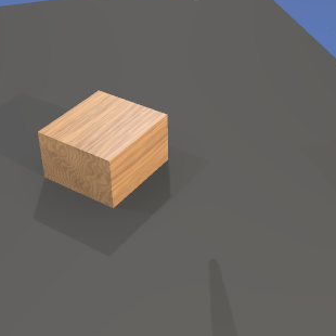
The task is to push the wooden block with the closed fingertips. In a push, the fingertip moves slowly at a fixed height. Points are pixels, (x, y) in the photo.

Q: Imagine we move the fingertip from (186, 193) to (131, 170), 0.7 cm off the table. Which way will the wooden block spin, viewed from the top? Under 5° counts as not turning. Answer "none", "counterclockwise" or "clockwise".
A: none
